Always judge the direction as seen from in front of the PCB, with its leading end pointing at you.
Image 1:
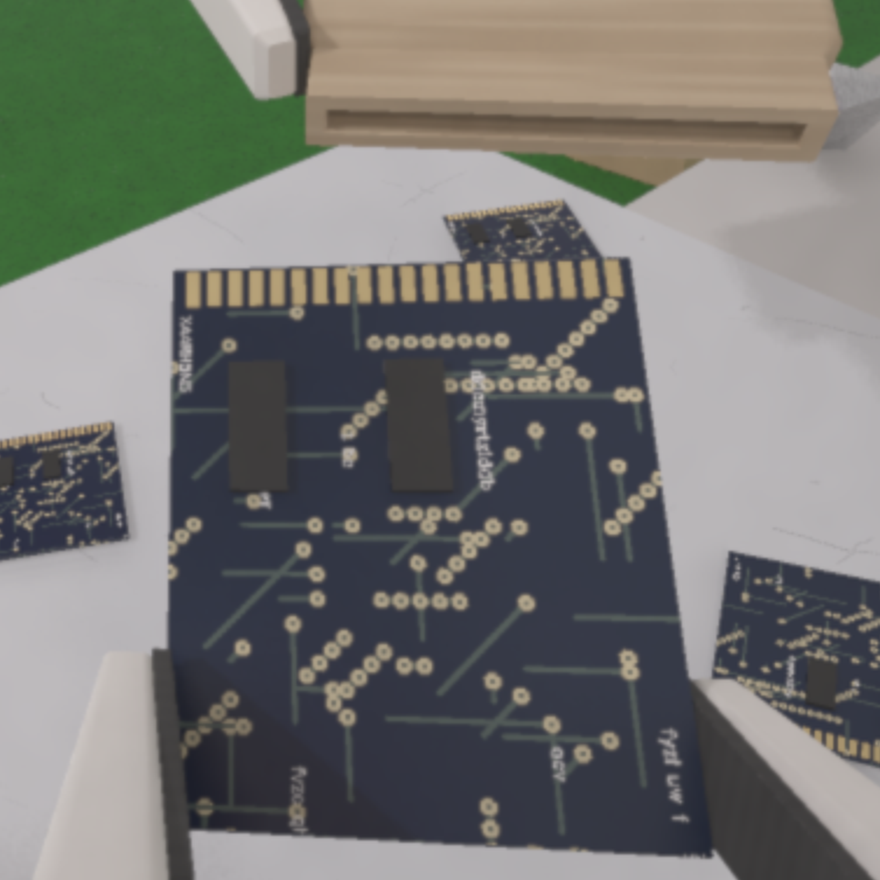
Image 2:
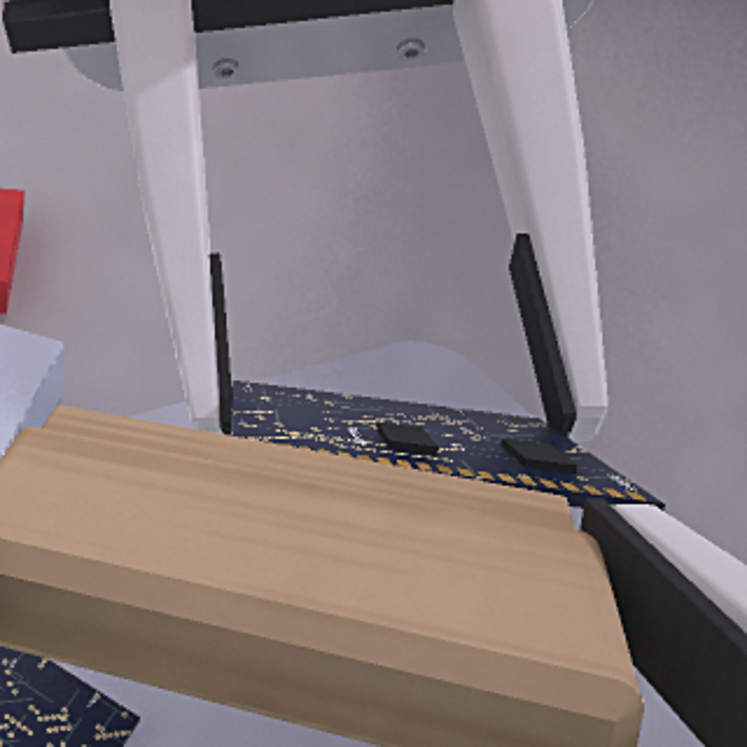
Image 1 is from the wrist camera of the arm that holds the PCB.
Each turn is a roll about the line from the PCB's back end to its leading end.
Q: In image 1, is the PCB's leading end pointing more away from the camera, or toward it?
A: away

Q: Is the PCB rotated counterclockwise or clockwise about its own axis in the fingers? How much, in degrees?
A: clockwise, 10°

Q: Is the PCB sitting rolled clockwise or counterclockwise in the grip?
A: clockwise
